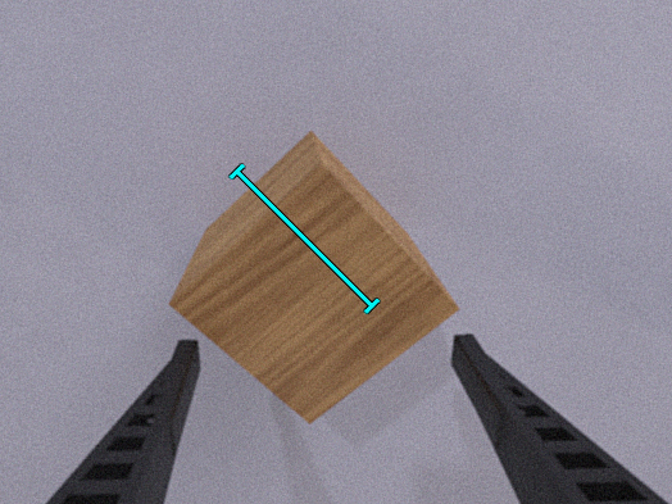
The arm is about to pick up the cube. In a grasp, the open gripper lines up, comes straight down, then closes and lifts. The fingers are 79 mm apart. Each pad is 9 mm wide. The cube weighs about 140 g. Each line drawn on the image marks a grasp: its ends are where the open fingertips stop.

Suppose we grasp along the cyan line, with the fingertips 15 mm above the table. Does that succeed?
Yes
